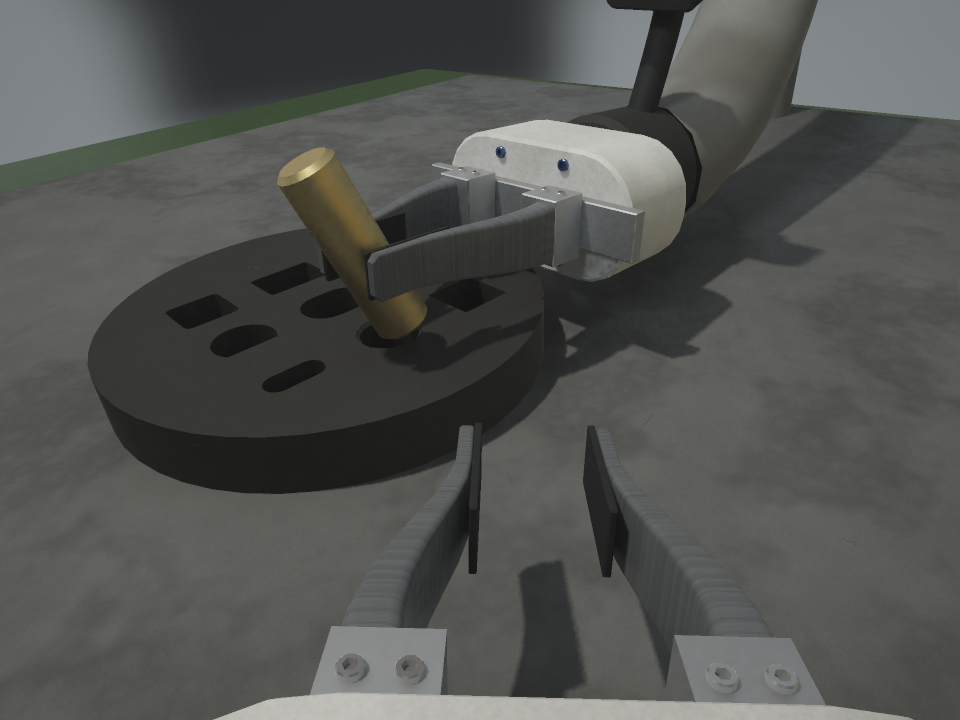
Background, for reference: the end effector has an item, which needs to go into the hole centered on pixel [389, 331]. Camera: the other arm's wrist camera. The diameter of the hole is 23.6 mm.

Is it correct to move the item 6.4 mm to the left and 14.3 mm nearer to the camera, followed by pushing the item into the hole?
Not yet. That move goes the wrong way. Swing the item's tail end 22° to the right and 3° further from the camera, pivoting on its tip. Shift the item 6.4 mm to the left and 14.3 mm further from the camera. Then guide it straight in.

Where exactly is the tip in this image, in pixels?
[404, 323]

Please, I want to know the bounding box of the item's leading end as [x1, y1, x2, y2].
[385, 309, 424, 339]

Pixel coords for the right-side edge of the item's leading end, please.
[424, 314]

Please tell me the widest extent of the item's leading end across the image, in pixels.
45 px

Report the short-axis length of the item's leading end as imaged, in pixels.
22 px

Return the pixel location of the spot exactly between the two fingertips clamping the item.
[344, 268]

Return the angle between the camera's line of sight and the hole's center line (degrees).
61°

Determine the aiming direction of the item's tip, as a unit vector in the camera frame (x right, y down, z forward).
[0.39, 0.70, 0.59]

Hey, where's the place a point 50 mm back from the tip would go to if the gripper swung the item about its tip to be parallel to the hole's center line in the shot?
[387, 193]

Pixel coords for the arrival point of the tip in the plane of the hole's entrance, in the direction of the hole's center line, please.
[407, 346]

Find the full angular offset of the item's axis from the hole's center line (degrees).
22°
